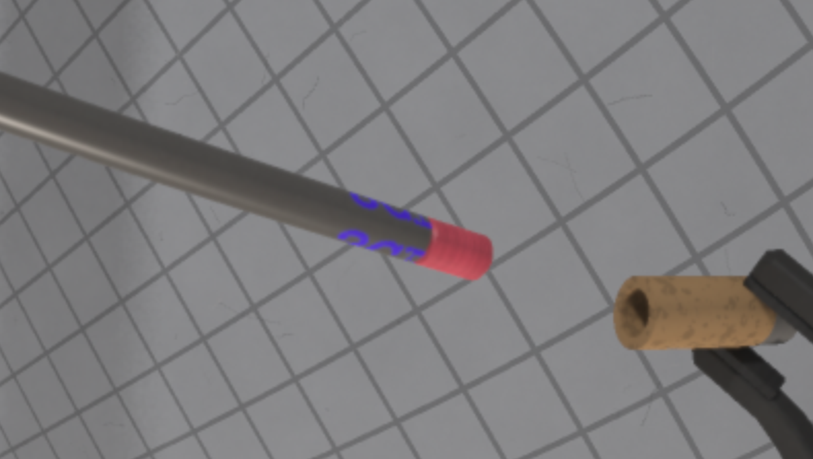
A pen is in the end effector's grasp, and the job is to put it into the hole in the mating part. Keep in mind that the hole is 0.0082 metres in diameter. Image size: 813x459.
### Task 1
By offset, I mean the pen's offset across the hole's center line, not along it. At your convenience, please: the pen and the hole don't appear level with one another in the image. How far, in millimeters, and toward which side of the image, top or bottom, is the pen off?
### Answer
Toward the top, 8 mm
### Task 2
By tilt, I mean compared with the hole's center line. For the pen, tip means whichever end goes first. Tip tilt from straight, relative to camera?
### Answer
9° away from the camera.
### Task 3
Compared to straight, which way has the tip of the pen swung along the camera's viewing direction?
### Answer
Away from the camera
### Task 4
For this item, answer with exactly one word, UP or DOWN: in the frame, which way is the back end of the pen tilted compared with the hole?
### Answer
UP
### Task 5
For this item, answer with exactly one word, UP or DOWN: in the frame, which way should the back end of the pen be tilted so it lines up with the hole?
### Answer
DOWN
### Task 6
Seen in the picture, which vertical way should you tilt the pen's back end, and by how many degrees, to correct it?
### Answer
Down, 11°
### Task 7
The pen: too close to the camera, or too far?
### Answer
Too far
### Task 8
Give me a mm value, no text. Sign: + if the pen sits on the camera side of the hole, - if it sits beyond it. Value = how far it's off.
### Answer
-7
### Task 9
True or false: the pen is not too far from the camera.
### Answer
False
